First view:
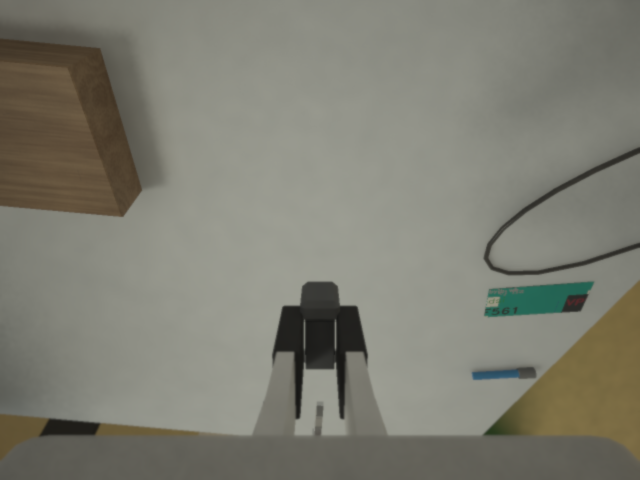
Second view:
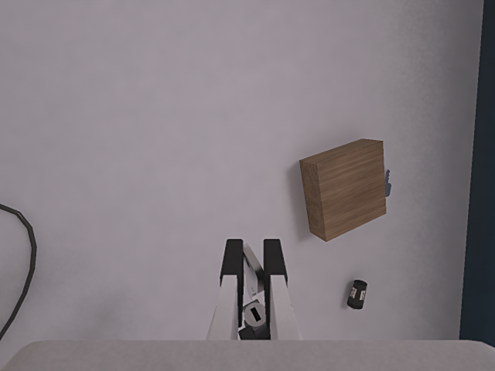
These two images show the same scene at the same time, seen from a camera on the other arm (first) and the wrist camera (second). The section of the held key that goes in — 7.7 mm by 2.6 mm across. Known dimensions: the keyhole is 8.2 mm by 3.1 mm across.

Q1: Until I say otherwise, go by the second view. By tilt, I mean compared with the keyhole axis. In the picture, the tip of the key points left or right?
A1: left
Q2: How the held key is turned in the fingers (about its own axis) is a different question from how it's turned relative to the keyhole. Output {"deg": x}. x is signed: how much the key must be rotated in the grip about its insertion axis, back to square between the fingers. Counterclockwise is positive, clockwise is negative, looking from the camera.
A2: {"deg": -26.8}
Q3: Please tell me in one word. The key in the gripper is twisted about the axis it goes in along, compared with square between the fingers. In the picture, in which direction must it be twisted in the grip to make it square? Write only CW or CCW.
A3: CW
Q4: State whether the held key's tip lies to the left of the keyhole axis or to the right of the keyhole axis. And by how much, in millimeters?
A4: 0.1 mm left
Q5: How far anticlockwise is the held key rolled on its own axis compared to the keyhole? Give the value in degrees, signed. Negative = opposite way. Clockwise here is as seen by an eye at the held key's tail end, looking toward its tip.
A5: 0.0
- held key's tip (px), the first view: (320,403)
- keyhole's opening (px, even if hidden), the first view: (319,356)
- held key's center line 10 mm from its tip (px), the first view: (318,424)
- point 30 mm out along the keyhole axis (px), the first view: (319,419)
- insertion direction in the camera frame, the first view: [0.00, -0.95, -0.32]
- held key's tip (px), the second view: (251,296)
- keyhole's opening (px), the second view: (255,314)
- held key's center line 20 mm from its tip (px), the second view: (251,277)
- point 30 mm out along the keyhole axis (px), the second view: (250,289)
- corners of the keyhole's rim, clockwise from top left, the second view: (250,309), (254,306), (261,319), (256,321)
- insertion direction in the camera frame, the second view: [0.10, 0.73, 0.68]
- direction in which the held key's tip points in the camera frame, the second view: [0.02, 0.73, 0.69]
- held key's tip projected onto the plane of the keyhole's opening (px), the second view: (255,313)
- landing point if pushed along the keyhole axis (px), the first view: (320,355)
